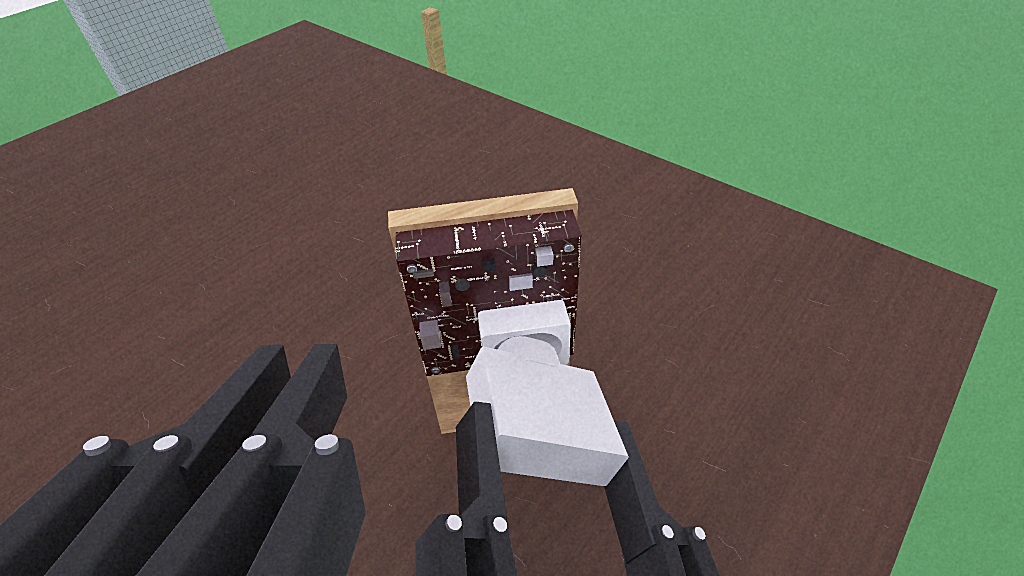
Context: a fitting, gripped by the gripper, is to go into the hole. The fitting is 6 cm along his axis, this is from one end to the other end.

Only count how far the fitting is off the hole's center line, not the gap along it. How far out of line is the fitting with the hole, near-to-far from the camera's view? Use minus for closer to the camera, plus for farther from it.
-2.3 mm
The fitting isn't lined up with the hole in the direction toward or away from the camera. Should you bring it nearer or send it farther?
Farther
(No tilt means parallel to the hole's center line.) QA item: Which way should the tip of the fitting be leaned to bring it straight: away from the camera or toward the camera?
The tip should be leaned 10.3° toward the camera.
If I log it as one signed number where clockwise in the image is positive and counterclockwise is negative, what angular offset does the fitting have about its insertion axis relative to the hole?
28.7°
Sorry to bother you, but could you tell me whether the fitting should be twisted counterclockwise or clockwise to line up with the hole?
Counterclockwise
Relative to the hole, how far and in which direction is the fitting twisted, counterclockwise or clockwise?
It's twisted 28.7° clockwise.
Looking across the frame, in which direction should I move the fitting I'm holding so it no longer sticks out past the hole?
To the right.
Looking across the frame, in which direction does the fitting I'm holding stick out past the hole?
To the left.
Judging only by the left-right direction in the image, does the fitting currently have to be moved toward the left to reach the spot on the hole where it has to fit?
No
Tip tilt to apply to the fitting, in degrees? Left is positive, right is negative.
-2.9°
